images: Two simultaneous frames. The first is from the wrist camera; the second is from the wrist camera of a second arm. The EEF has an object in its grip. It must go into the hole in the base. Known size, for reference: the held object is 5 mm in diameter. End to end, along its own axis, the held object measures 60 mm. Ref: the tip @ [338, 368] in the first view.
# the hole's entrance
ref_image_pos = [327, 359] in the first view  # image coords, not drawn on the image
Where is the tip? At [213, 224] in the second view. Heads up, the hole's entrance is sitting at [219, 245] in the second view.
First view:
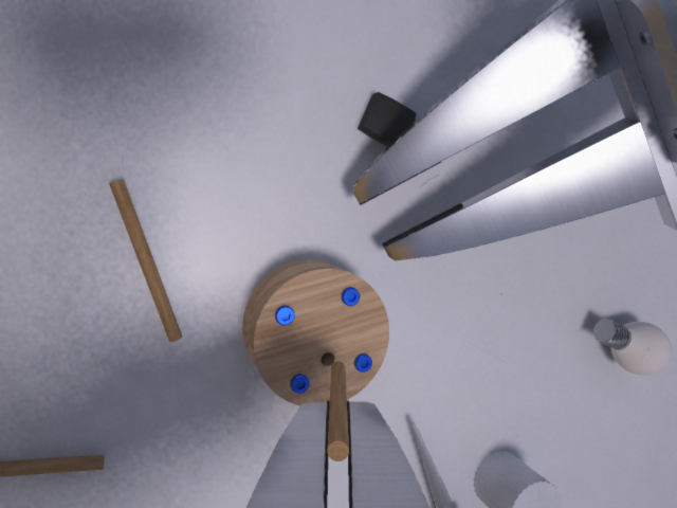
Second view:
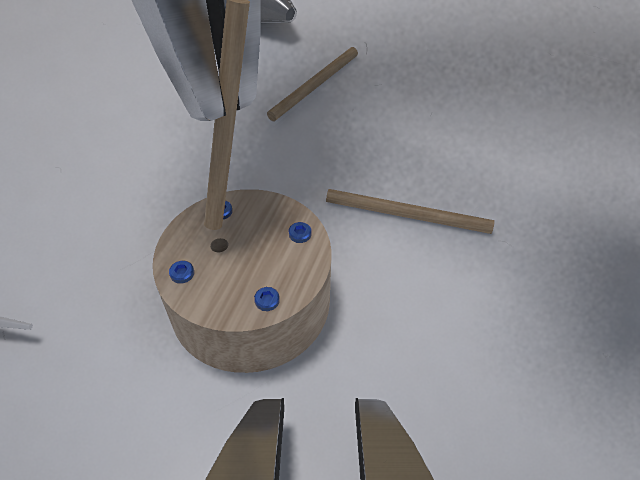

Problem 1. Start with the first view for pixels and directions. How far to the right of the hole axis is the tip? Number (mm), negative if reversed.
0.6

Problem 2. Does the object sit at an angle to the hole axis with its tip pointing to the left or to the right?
Right

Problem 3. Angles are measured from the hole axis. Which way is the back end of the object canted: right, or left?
It's canted left.

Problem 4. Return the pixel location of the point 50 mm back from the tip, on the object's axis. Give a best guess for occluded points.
[338, 431]

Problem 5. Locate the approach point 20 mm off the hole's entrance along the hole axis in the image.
[346, 378]

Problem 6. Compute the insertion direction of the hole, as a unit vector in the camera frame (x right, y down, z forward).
[-0.33, -0.12, 0.94]

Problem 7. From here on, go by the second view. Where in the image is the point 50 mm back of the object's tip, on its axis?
[233, 47]

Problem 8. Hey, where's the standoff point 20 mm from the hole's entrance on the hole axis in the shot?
[209, 198]

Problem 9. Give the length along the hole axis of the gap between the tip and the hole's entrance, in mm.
10.0 mm

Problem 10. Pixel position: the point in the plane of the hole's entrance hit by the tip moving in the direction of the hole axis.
[218, 246]

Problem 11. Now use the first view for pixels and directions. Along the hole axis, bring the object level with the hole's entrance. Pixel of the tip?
[329, 359]
